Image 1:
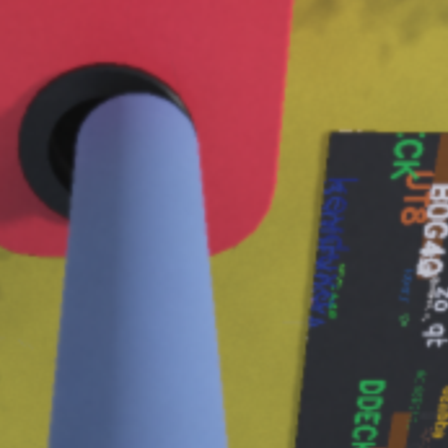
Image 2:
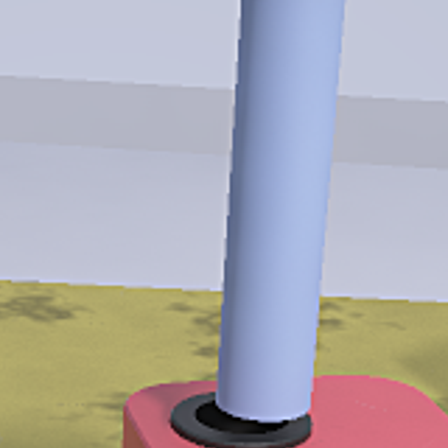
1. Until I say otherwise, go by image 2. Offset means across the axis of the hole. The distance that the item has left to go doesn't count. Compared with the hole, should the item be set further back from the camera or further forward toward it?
Further back
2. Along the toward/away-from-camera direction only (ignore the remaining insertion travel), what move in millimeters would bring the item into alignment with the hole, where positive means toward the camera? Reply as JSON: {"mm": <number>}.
{"mm": -3.0}
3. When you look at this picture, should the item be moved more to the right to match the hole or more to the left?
left
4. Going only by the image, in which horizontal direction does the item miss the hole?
Rightward
